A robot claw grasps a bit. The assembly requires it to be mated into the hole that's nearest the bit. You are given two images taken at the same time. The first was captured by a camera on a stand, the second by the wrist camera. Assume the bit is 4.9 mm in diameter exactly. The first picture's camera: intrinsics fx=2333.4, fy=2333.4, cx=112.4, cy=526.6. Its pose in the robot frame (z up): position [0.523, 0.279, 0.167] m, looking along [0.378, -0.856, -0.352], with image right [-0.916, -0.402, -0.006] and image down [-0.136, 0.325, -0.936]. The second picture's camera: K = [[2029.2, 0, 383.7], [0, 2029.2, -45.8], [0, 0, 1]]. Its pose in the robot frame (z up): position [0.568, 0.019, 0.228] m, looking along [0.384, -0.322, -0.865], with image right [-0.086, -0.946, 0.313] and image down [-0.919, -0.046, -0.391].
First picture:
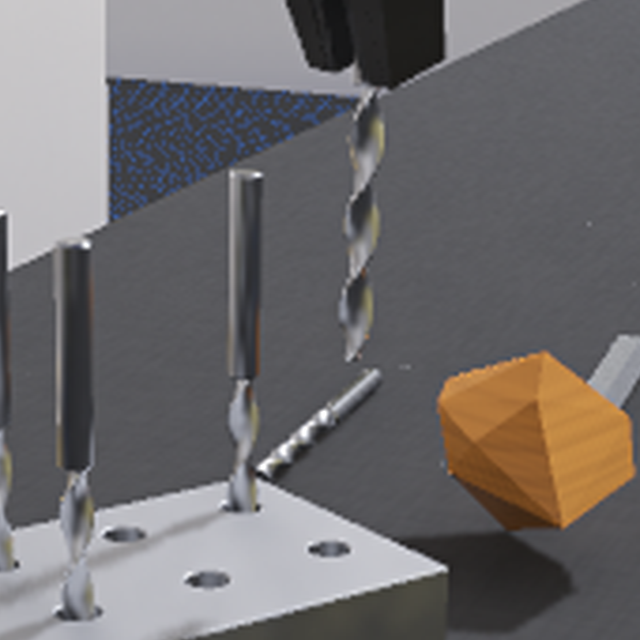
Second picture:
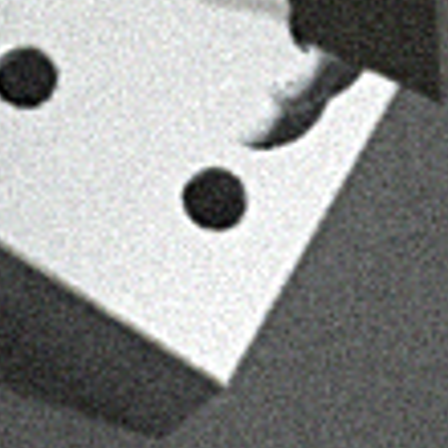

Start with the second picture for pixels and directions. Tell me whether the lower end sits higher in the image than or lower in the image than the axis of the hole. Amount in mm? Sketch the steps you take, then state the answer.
Lower end at (264, 137), hole at (215, 198)
Gap along the axis ≈ 31.2 mm
Pushed straight in, it lands at (179, 238)
Its miss has a component of 44.1 px down in the image
Scale that way ≈ 9.93 px/mm
Offset = 44.1 / 9.93 = 4.4 mm
Answer: 4.4 mm lower
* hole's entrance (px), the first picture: (328, 548)
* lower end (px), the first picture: (353, 356)
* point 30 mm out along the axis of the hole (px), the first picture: (334, 354)
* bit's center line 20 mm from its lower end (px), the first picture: (361, 219)
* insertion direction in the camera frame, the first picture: [0.01, 0.94, 0.35]
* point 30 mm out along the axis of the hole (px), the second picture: (300, 96)
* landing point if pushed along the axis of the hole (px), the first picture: (346, 560)
